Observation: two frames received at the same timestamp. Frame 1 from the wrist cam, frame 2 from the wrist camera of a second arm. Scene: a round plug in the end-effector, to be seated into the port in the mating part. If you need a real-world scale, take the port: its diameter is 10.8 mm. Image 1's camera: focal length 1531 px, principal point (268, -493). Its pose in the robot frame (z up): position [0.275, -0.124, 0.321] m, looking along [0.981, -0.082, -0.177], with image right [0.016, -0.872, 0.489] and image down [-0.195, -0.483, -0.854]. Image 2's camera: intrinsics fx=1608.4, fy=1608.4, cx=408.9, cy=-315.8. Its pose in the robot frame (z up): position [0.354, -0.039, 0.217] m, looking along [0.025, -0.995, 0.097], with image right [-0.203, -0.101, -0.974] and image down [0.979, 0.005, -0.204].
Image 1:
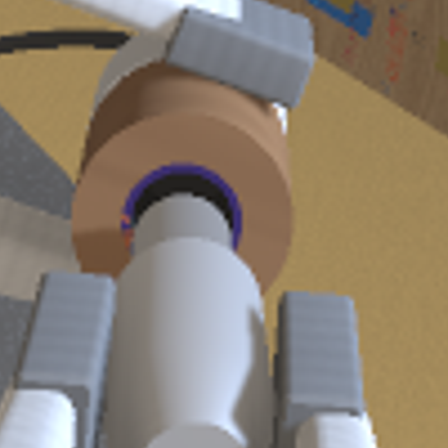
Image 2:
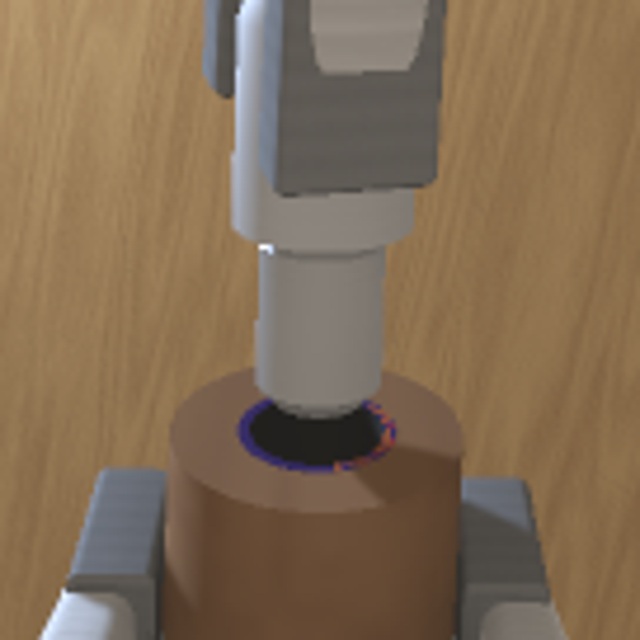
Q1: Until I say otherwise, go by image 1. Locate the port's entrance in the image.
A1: (182, 222)
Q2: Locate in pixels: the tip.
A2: (181, 235)
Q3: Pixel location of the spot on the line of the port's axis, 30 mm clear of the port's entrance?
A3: (170, 401)
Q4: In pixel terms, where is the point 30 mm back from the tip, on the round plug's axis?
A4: (190, 422)
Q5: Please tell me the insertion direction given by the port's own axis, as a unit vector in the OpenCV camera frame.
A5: [-0.02, -0.04, 1.00]
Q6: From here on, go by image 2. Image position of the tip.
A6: (318, 398)
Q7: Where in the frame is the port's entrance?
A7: (317, 429)
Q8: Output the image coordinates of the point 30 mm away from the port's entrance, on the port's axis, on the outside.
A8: (333, 56)
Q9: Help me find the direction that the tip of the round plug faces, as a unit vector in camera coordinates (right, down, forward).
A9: [-0.03, 1.00, -0.01]
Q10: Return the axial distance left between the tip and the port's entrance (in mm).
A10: 2.6 mm
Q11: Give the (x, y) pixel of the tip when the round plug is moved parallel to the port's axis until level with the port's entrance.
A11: (317, 429)
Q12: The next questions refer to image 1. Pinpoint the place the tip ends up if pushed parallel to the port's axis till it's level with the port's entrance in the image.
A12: (182, 222)
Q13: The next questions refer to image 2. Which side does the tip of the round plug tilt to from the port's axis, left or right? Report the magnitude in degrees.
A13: Right, 1°
